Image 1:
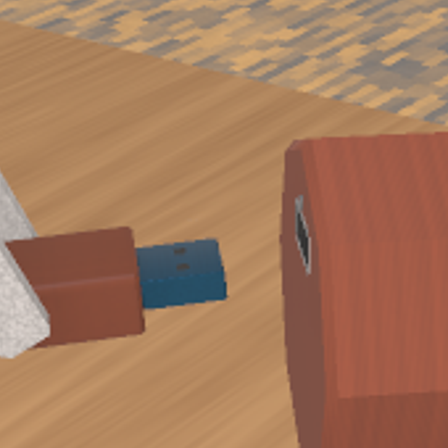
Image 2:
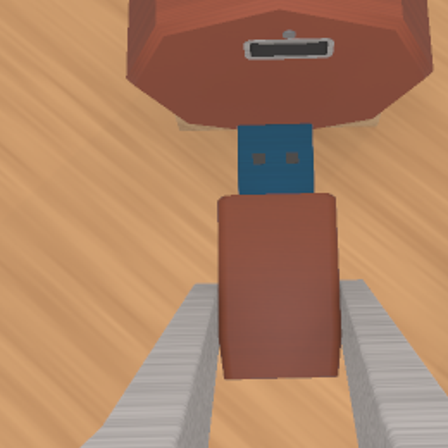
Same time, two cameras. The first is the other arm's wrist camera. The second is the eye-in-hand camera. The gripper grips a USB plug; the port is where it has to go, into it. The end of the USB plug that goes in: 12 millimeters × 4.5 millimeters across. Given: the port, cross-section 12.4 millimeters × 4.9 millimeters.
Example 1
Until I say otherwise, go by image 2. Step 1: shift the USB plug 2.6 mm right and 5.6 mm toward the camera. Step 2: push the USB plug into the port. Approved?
Not yet. Tilt the USB plug's rear end 5 degrees toward the camera, pivoting on its tip. Then make that move, and push it straight in.
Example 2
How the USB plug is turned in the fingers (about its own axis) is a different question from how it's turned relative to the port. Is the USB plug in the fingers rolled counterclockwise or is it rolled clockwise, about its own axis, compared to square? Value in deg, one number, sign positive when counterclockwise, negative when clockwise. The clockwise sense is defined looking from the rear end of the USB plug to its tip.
0
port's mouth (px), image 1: (302, 235)
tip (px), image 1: (222, 268)
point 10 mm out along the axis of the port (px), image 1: (232, 239)
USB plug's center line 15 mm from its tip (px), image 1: (118, 281)
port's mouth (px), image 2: (288, 49)
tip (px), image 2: (274, 127)
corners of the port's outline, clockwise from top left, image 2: (249, 42), (328, 40), (326, 55), (250, 57)
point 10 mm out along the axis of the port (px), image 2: (290, 106)
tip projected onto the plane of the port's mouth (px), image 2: (273, 64)
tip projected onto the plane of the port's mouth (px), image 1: (300, 263)
